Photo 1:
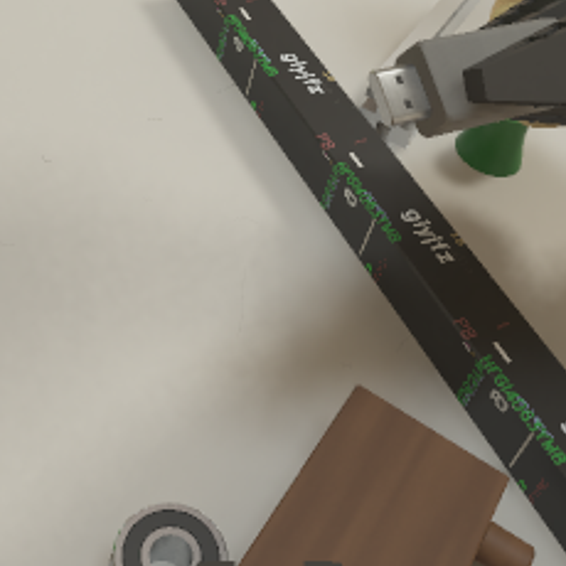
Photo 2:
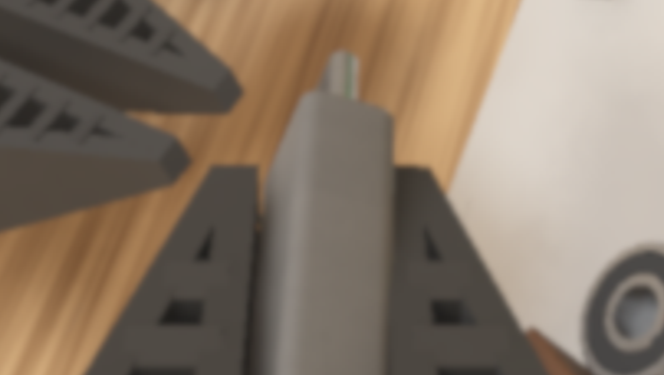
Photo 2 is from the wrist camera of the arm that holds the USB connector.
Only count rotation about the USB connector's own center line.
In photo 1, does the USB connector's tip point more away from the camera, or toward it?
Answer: Toward
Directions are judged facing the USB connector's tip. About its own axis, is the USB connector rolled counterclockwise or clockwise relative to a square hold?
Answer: Counterclockwise
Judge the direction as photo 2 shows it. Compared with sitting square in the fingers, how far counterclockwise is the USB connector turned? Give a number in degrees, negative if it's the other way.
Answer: -18
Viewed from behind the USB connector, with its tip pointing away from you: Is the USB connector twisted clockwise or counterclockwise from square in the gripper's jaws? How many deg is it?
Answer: 18 degrees clockwise
